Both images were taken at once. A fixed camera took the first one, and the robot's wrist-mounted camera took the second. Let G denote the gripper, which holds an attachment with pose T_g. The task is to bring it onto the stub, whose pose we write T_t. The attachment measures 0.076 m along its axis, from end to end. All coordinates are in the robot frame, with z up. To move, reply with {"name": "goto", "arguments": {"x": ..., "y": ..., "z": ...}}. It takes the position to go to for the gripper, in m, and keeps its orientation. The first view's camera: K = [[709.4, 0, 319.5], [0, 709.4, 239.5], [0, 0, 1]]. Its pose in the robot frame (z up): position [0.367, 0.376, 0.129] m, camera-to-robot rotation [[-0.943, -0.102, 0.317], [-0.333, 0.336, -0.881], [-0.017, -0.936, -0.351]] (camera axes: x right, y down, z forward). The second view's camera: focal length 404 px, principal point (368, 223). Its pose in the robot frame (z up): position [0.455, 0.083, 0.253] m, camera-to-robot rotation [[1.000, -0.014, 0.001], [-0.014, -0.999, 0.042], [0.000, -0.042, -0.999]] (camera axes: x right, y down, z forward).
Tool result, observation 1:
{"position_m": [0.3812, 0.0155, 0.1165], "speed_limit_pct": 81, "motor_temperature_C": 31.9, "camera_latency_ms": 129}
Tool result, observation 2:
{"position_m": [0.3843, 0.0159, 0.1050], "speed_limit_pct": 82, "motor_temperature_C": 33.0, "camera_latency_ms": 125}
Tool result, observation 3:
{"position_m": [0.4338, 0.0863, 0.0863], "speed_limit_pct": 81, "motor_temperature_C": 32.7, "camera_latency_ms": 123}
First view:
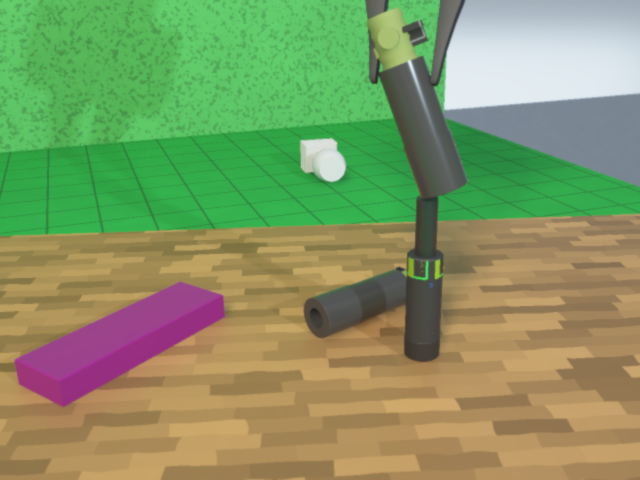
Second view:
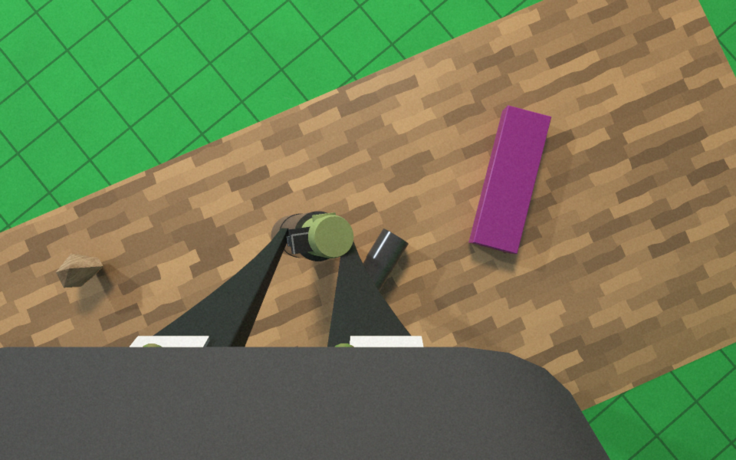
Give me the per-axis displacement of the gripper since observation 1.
[0.0526, 0.0708, -0.0302]

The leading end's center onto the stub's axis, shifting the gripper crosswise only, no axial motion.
{"name": "goto", "arguments": {"x": 0.4409, "y": 0.0862, "z": 0.0863}}

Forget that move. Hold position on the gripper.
{"name": "goto", "arguments": {"x": 0.4338, "y": 0.0863, "z": 0.0863}}
